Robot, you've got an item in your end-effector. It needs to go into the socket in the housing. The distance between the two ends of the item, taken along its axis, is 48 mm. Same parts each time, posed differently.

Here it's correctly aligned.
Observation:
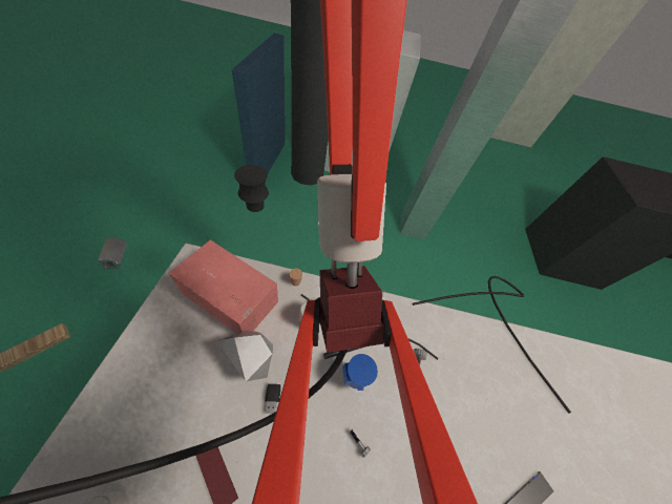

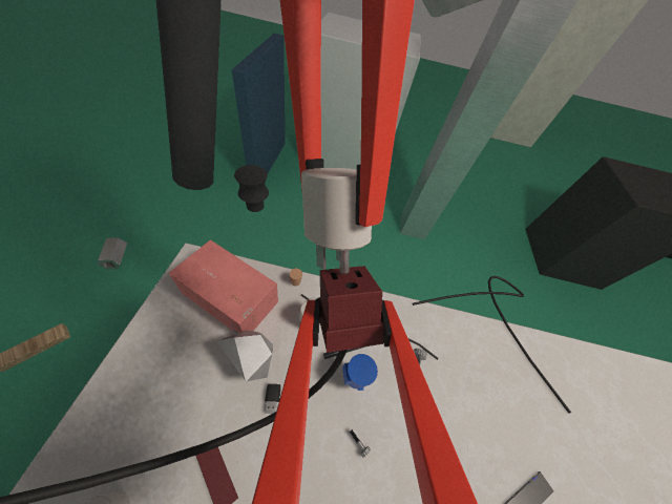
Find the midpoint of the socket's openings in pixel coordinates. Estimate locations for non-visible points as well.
(348, 279)
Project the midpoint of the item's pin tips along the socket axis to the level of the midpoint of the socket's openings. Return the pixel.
(337, 272)

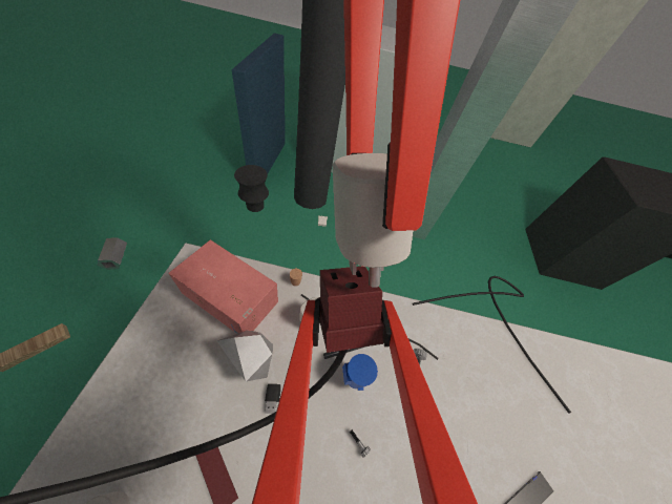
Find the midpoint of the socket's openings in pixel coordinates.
(348, 279)
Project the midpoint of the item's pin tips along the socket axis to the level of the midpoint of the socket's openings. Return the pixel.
(368, 293)

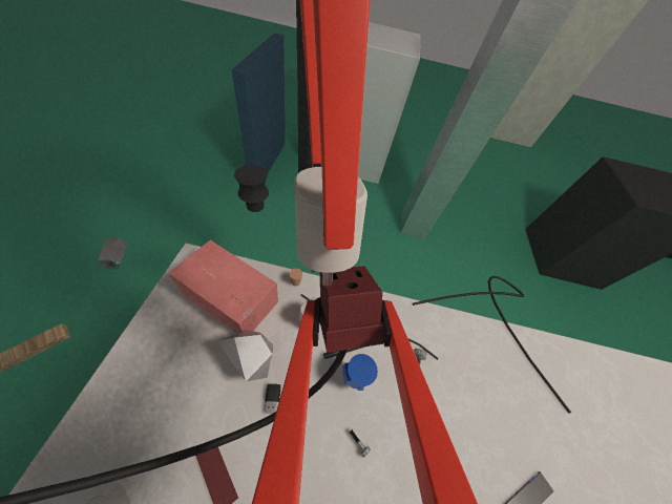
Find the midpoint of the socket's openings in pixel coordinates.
(348, 279)
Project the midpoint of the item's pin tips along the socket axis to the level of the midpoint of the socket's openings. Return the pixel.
(326, 279)
